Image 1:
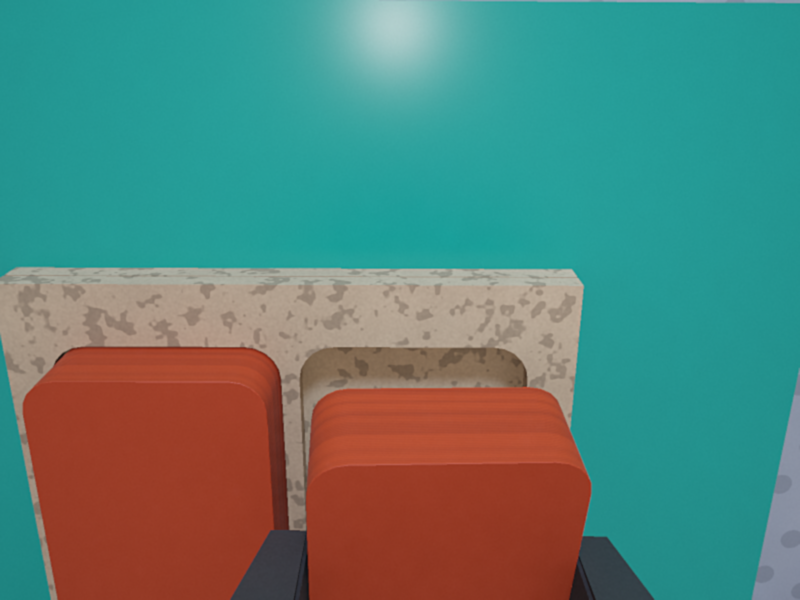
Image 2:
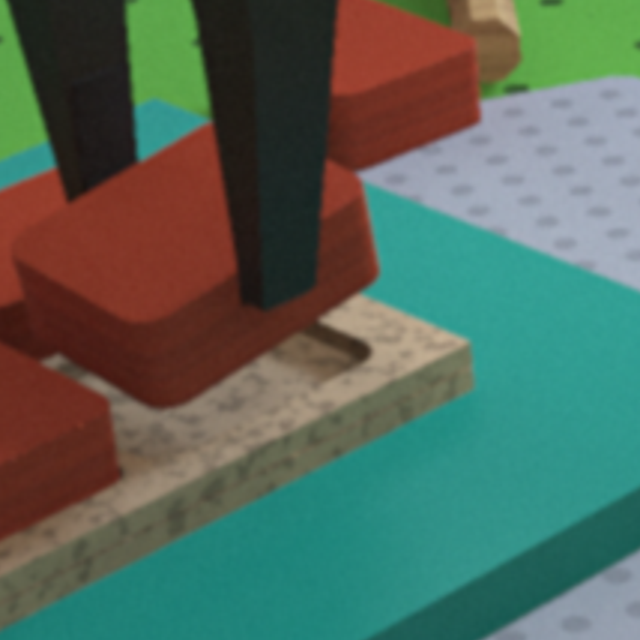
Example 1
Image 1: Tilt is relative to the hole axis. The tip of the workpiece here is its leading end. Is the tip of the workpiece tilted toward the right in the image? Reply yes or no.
no
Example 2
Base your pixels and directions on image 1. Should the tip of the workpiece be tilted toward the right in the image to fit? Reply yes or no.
yes
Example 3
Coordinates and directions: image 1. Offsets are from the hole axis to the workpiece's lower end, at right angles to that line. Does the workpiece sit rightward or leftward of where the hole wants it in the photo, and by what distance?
Rightward, 3.5 mm
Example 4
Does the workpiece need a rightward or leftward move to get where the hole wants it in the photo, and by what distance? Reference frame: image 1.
Leftward, 3.5 mm
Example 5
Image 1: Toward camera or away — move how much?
1.8 mm away from the camera.
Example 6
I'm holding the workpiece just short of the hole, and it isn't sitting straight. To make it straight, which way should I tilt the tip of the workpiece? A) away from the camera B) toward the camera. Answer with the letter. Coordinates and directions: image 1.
A
